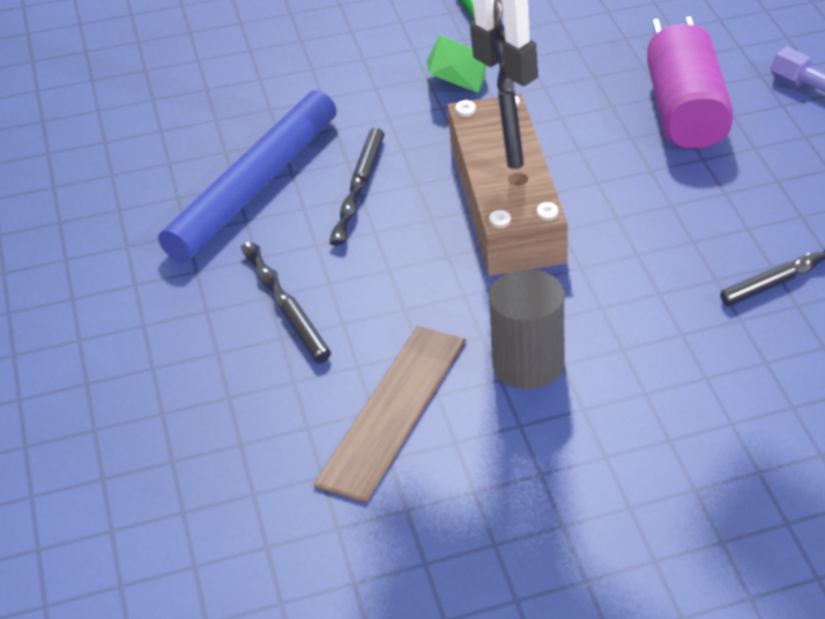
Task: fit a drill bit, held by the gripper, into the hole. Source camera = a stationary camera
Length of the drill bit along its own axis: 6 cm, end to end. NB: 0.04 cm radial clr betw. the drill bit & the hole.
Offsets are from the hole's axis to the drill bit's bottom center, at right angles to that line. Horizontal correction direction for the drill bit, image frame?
right
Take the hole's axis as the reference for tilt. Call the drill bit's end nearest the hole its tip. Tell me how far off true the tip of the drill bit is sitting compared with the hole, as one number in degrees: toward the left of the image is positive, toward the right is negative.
-5°
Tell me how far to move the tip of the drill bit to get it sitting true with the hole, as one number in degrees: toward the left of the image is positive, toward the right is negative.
5°
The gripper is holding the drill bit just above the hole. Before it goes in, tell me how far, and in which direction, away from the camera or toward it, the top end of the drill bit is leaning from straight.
17 degrees, away from the camera
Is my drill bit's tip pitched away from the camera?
No.
